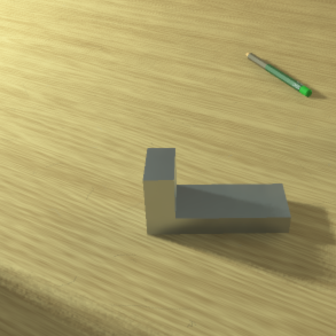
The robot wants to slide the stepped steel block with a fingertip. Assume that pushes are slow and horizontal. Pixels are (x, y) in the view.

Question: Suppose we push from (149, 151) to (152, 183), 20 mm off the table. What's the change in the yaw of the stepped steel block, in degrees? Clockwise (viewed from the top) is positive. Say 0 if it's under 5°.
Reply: -29
